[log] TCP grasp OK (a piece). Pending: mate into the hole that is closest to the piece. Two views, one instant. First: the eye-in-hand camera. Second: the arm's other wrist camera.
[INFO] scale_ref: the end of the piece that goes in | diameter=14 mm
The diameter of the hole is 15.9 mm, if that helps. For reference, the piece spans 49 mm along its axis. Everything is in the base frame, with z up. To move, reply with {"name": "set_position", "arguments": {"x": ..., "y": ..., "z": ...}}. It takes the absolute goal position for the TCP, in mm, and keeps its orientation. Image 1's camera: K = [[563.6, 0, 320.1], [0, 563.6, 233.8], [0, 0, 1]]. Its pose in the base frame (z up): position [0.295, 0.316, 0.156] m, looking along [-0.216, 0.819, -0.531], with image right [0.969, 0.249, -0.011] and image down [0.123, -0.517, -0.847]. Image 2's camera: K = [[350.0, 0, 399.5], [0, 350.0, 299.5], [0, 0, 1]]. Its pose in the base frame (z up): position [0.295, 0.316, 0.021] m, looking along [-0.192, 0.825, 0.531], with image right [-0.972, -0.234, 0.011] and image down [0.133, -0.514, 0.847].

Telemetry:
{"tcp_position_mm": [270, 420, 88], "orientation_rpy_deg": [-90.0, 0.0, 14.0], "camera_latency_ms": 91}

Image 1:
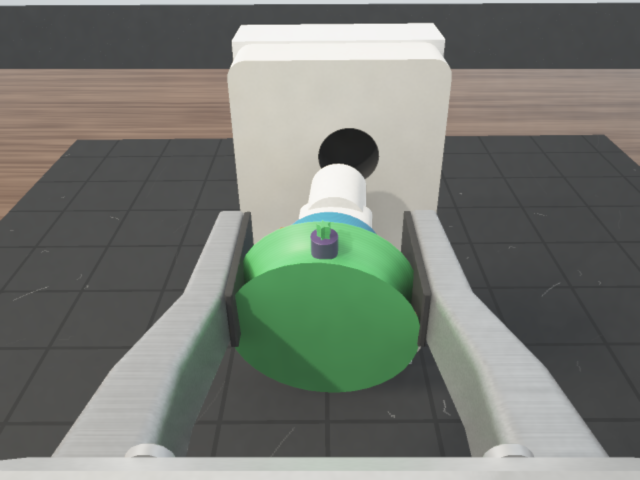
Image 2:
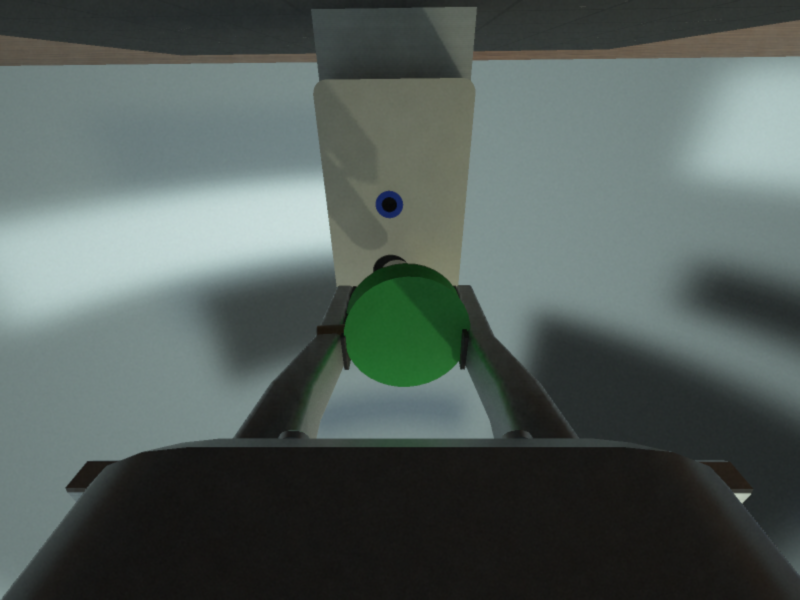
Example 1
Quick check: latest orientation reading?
[-90.0, 0.0, 14.0]
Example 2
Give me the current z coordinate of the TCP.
88 mm
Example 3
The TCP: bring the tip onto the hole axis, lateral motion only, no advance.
{"name": "set_position", "arguments": {"x": 273, "y": 421, "z": 91}}
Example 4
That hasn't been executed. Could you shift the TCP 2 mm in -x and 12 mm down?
{"name": "set_position", "arguments": {"x": 268, "y": 420, "z": 76}}
